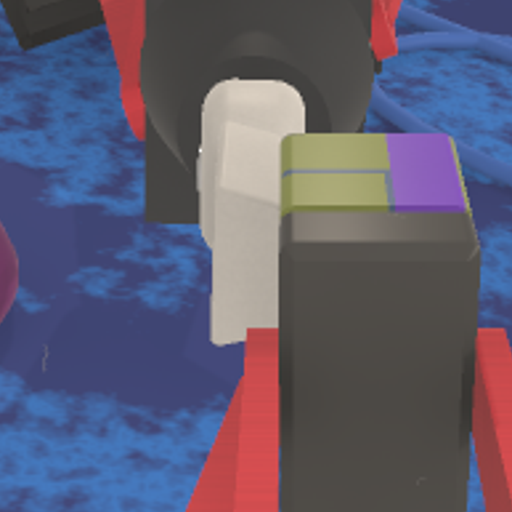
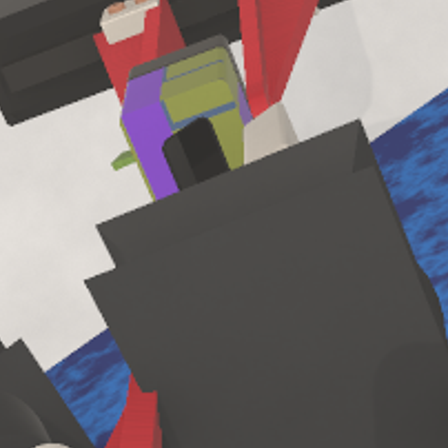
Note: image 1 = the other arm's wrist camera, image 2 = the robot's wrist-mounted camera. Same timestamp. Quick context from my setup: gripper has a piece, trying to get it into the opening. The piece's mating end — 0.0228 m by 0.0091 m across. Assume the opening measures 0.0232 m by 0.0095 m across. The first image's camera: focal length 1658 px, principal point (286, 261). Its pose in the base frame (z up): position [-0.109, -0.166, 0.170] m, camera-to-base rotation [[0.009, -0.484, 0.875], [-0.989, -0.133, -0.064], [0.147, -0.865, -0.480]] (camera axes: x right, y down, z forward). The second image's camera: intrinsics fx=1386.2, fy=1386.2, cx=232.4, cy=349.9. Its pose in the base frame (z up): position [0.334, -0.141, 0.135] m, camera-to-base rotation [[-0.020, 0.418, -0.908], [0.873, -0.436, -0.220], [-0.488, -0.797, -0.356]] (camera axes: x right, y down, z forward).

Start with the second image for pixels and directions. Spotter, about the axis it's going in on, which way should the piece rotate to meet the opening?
Clockwise
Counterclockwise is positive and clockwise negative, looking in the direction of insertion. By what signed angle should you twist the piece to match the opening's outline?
-2°
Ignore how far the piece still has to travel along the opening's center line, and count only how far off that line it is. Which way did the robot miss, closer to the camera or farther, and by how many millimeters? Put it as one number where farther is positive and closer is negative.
-3 mm
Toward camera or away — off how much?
3 mm toward the camera.
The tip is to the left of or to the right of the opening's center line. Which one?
right
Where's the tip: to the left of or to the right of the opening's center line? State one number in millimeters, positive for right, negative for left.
15
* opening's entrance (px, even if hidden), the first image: (364, 262)
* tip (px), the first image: (246, 272)
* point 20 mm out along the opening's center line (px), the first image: (358, 200)
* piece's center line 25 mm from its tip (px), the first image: (250, 195)
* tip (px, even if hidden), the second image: (281, 161)
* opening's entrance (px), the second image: (204, 181)
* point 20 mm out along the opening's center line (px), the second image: (203, 220)
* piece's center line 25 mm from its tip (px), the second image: (287, 210)
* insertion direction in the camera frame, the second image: [-0.01, -0.46, 0.89]
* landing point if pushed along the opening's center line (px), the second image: (281, 160)
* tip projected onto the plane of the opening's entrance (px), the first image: (246, 272)
